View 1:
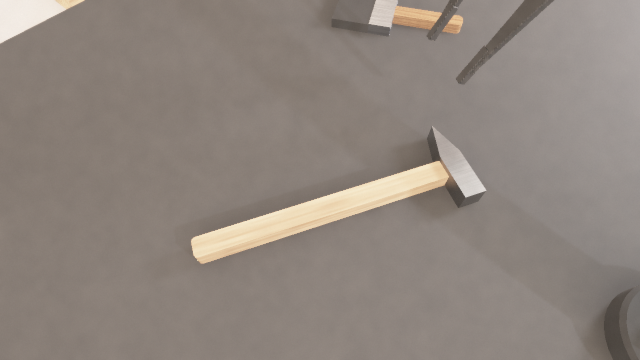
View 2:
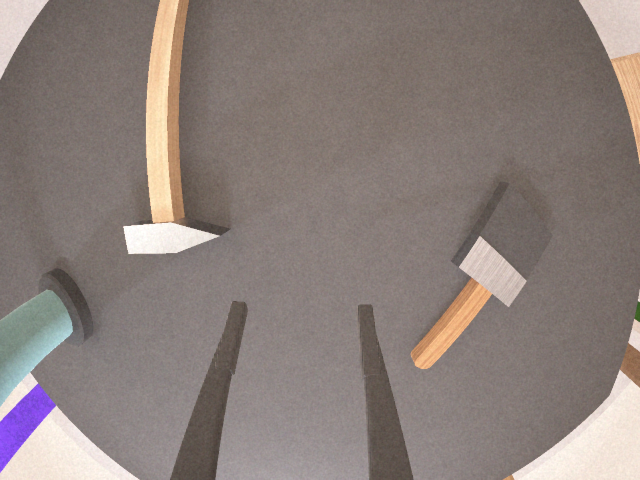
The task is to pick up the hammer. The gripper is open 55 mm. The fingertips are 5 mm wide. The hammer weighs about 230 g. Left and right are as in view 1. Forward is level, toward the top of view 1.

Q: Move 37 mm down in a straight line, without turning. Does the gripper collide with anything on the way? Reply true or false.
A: false
